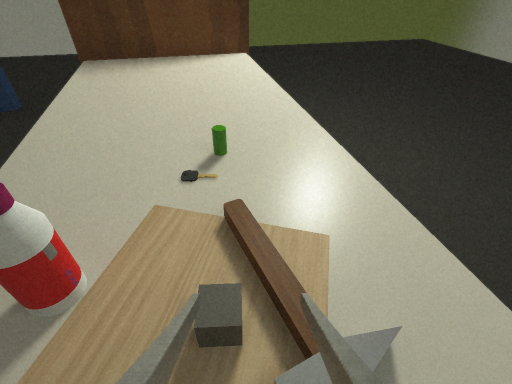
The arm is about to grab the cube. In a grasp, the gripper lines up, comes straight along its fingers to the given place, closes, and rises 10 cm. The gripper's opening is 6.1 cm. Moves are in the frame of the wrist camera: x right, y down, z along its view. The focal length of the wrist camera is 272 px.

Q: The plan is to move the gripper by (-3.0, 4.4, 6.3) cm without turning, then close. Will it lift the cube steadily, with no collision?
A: Yes.

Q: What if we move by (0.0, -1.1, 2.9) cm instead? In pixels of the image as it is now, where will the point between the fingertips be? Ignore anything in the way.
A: (251, 267)

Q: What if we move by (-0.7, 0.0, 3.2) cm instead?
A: (242, 281)
